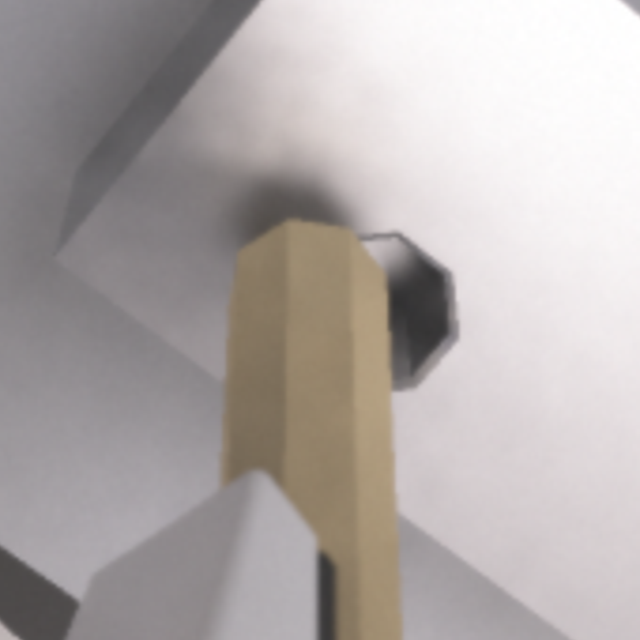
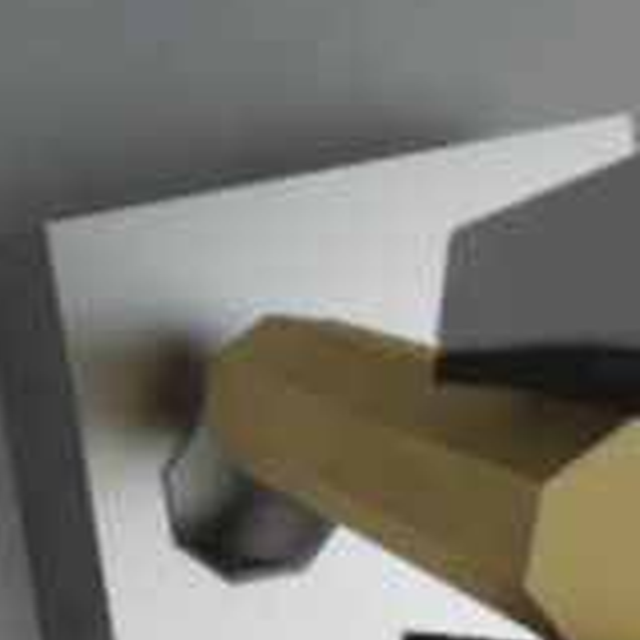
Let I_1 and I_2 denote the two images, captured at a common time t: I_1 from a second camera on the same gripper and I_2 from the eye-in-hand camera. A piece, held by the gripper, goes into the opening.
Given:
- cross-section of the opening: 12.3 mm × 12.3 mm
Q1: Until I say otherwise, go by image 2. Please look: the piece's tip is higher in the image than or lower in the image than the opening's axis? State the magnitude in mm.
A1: 7.4 mm higher
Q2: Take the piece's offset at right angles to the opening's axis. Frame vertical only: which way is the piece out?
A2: Toward the top
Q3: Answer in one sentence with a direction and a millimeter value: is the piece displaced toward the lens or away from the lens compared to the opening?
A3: It is displaced 1.0 mm toward the lens.
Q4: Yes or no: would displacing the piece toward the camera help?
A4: No
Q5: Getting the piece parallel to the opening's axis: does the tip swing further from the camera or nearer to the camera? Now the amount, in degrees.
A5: 5 deg nearer
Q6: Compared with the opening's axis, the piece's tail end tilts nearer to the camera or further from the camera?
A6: Nearer
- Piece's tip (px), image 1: (306, 289)
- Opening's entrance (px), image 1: (372, 315)
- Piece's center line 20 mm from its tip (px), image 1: (306, 419)
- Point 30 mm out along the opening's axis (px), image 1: (381, 456)
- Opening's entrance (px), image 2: (254, 492)
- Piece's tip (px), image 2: (288, 395)
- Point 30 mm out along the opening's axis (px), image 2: (417, 508)
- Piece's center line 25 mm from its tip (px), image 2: (391, 437)
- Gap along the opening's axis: 8.5 mm
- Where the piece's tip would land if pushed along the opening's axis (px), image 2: (248, 396)
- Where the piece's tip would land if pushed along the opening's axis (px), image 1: (307, 254)
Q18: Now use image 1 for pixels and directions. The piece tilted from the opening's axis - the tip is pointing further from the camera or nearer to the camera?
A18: Nearer
